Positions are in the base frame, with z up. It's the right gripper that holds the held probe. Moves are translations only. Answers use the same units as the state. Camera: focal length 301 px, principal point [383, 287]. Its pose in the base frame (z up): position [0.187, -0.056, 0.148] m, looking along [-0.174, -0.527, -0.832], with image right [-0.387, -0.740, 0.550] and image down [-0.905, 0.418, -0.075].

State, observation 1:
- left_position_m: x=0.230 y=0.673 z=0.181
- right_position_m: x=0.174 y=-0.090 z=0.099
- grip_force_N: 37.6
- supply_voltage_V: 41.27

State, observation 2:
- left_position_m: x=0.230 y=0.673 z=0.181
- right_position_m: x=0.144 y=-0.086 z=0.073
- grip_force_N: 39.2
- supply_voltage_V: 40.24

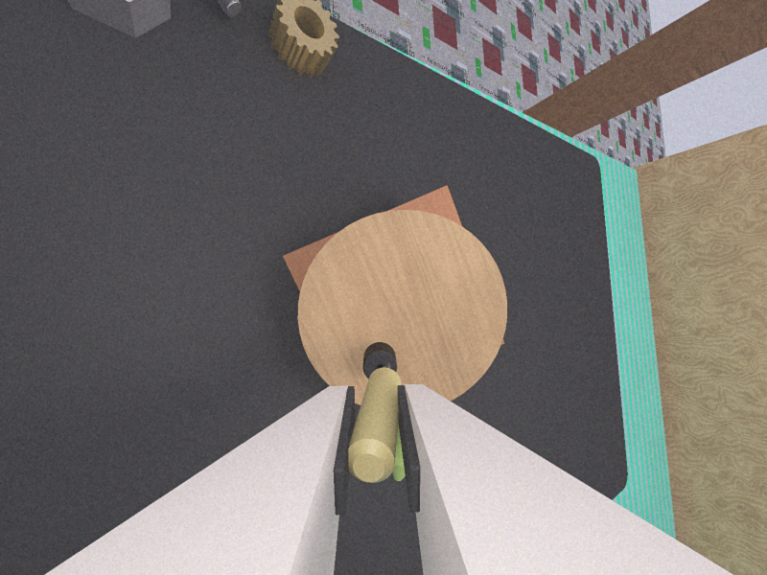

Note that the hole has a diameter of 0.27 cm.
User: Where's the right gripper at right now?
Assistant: x=0.144 y=-0.086 z=0.073

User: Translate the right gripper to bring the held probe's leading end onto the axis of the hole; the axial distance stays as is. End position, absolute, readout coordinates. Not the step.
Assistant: x=0.143 y=-0.083 z=0.071
